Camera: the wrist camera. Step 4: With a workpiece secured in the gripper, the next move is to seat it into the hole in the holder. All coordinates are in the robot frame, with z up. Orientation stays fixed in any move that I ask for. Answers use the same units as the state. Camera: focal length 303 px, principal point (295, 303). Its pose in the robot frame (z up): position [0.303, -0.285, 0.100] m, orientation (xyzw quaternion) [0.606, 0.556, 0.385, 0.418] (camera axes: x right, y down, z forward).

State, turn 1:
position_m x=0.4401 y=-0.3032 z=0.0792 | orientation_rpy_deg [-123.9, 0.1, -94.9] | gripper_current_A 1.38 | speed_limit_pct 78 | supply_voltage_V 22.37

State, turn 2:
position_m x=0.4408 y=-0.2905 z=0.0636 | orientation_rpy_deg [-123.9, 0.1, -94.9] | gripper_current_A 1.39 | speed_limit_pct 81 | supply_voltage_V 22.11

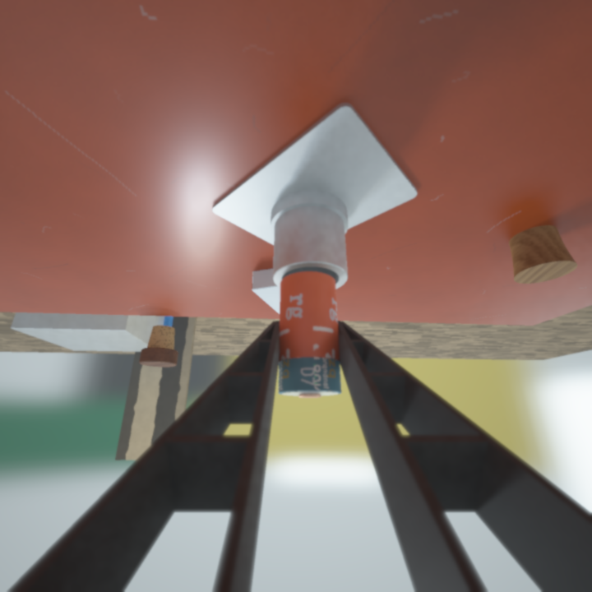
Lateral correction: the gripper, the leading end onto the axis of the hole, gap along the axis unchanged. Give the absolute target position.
x=0.4417 y=-0.2893 z=0.0636
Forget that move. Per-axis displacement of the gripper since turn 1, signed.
x=0.0007 y=0.0127 z=-0.0156
